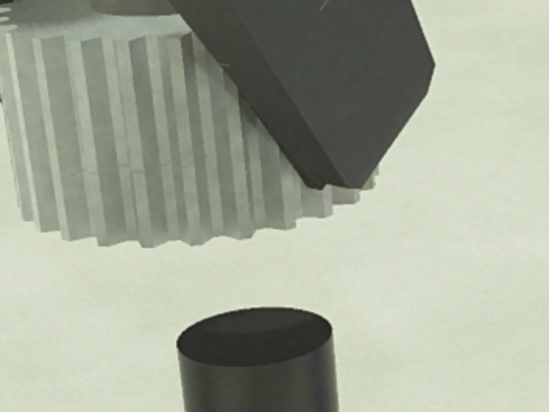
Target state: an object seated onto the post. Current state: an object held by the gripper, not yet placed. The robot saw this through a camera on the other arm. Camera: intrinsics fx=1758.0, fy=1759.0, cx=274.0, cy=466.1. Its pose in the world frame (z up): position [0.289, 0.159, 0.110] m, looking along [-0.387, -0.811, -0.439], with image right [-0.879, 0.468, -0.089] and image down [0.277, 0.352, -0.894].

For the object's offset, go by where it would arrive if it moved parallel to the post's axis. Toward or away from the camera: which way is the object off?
Toward the camera

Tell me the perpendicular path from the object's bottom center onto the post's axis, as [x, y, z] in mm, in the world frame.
[-3.6, 0.3, 0.0]

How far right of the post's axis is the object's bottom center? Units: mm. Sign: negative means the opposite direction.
-3.4

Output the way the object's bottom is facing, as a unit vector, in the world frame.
[0.00, 0.00, -1.00]

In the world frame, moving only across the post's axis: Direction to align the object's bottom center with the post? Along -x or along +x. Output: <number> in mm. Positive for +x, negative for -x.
-3.6

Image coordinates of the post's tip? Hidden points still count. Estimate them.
(254, 335)

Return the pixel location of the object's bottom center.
(198, 186)

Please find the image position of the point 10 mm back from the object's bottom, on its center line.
(185, 68)

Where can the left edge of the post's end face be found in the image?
(176, 343)

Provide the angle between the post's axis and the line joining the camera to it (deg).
68.3

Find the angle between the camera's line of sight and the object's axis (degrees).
73.1

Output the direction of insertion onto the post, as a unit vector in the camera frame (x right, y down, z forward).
[0.09, 0.89, 0.44]

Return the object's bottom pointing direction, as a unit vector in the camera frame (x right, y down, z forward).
[0.09, 0.89, 0.44]

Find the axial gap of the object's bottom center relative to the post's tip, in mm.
14.3

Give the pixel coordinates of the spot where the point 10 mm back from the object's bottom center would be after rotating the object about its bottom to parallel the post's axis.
(185, 68)

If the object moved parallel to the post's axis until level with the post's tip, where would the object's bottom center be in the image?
(216, 344)
